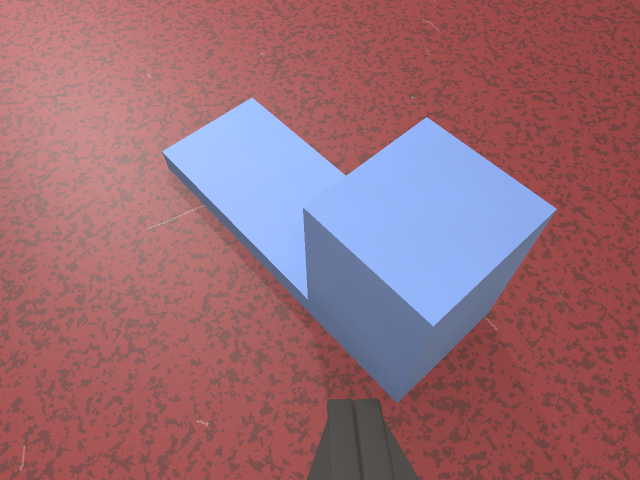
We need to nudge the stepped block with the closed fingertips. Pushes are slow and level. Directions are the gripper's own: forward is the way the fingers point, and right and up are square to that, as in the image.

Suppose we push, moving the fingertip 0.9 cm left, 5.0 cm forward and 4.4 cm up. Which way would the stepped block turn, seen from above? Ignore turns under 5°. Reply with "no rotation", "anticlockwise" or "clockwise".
clockwise

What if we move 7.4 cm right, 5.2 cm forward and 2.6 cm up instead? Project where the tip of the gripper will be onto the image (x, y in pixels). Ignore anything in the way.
(536, 267)

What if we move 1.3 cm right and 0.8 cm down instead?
(394, 432)

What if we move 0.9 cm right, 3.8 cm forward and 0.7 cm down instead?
(370, 364)

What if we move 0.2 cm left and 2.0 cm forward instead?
(343, 374)

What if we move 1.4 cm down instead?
(352, 449)

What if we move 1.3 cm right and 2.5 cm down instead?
(393, 477)
